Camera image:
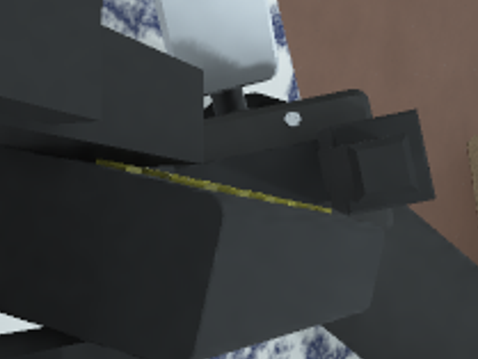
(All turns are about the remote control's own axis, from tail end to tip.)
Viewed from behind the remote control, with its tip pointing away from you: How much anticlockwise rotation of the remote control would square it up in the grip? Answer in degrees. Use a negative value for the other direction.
13.5
